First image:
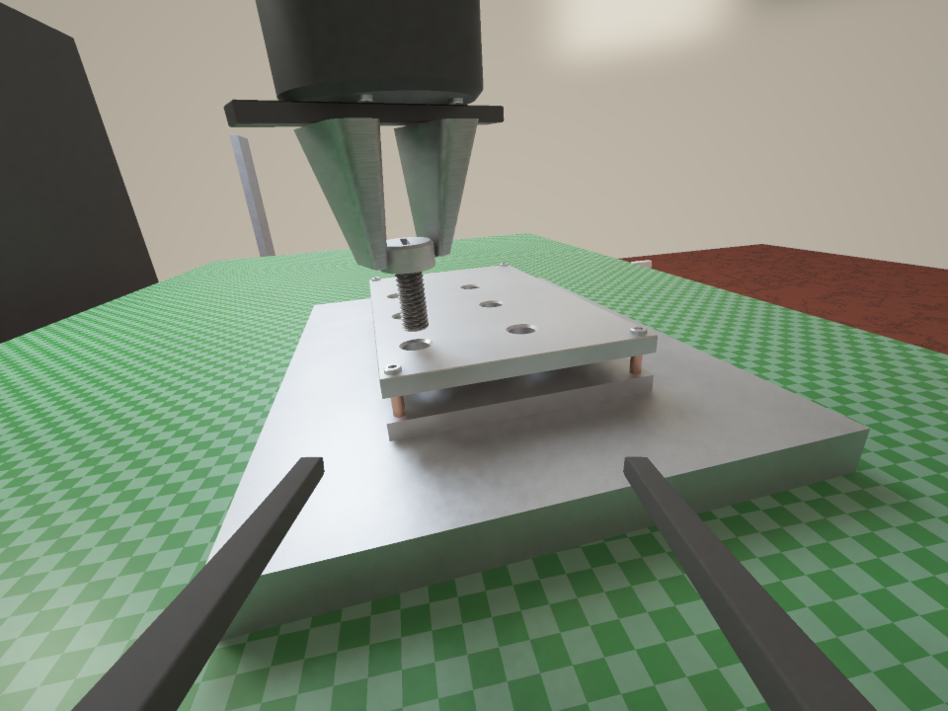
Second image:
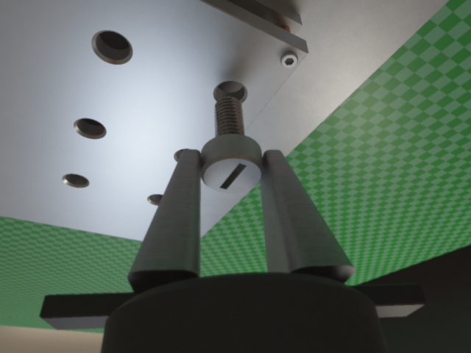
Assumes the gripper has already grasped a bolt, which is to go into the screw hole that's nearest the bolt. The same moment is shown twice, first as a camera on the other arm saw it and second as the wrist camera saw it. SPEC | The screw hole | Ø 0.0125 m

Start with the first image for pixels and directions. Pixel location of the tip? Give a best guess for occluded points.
(415, 327)
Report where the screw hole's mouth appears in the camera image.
(415, 344)
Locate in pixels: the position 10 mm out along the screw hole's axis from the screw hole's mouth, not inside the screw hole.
(413, 322)
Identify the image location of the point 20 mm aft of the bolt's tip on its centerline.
(410, 282)
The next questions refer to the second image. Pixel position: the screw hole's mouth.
(230, 94)
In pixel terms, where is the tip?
(228, 107)
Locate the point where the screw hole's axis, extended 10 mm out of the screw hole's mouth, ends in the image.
(230, 110)
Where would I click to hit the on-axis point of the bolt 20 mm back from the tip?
(230, 142)
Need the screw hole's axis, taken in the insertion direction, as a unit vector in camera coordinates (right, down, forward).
[-0.02, -0.82, 0.57]
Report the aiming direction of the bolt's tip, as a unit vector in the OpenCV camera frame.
[-0.05, -0.80, 0.60]
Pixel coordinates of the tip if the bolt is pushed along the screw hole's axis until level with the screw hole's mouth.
(228, 94)
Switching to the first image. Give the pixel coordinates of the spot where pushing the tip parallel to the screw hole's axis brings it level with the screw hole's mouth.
(417, 343)
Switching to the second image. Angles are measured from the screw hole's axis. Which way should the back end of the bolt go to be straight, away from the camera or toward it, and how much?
Away from the camera, 3 degrees.
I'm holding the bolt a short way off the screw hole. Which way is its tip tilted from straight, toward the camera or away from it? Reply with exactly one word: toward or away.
away
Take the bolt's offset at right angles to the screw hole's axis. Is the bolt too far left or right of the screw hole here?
left
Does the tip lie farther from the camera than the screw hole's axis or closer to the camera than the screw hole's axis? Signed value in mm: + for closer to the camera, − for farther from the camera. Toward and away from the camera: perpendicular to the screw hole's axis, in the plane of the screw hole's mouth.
-0.1
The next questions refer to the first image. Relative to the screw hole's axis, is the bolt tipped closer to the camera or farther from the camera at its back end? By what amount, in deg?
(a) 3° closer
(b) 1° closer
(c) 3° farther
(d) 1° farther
a
